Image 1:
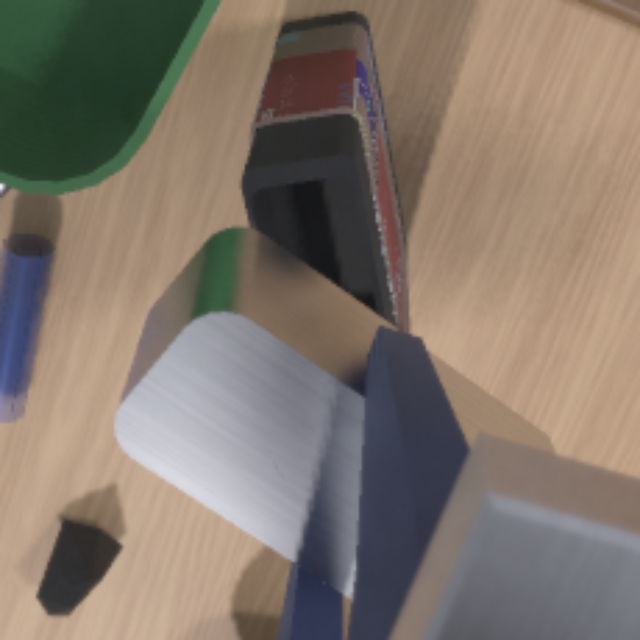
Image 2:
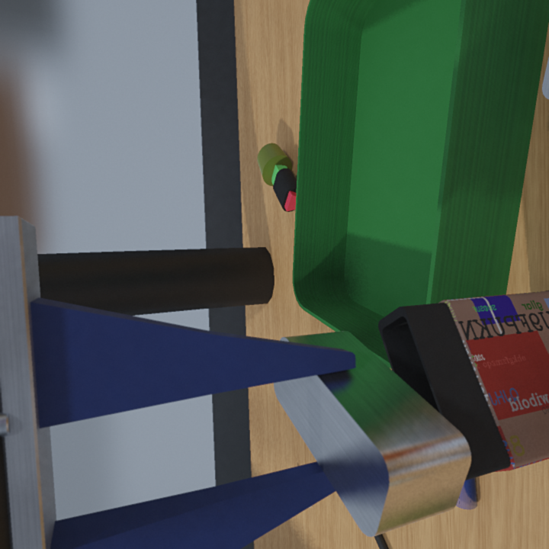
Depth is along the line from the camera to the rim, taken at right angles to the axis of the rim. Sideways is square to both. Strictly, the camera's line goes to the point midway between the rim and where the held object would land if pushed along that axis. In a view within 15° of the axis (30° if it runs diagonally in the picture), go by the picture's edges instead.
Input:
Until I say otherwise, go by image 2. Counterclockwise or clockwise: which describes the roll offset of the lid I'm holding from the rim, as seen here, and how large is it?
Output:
Counterclockwise, 41.7°.

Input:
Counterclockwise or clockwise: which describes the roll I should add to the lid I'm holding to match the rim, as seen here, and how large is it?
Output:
Clockwise, 41.7°.

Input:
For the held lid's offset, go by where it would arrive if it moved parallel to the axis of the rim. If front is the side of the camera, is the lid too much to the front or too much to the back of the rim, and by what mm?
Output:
Too much to the front, 4 mm.

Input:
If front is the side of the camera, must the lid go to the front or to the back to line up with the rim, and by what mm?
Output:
To the back, 4 mm.

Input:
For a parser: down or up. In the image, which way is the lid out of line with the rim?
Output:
down

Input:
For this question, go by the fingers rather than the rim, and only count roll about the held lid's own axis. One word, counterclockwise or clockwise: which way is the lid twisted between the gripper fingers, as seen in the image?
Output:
clockwise

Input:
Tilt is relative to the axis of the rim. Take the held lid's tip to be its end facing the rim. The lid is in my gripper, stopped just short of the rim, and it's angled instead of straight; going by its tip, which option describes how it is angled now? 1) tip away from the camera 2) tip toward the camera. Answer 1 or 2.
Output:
1

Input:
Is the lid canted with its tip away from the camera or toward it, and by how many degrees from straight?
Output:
Tip away from the camera, 2.0°

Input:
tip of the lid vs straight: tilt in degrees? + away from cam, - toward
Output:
+2.0°
